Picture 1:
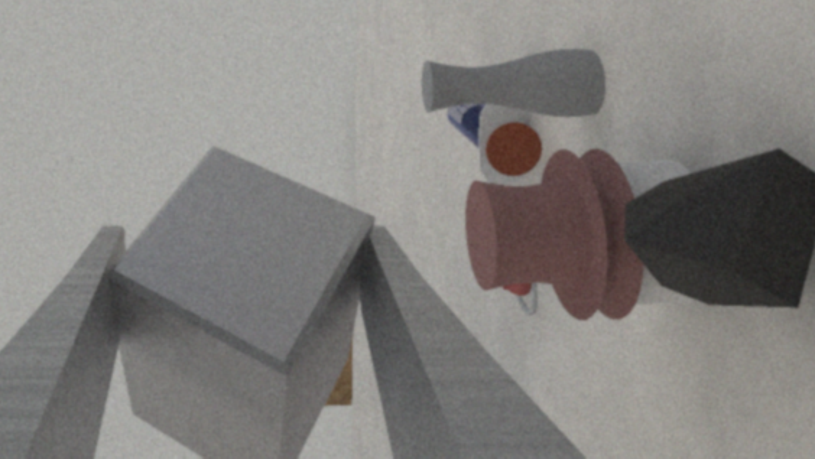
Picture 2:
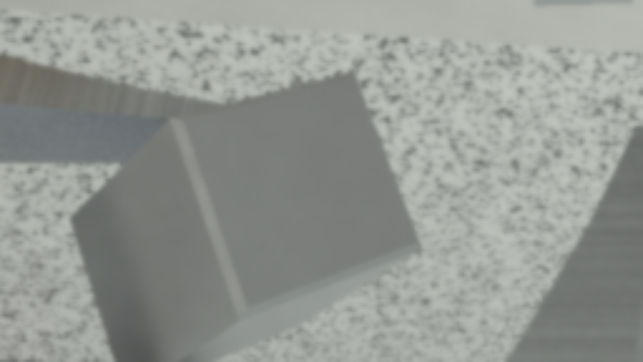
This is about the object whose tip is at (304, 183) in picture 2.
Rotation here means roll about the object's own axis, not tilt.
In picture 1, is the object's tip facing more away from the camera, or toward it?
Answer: away
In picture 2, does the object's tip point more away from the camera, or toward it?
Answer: toward
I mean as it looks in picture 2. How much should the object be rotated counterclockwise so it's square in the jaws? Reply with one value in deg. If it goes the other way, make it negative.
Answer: -30
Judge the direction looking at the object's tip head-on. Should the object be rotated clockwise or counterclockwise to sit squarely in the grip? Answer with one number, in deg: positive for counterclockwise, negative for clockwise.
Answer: -30
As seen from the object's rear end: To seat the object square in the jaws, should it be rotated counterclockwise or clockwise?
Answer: counterclockwise
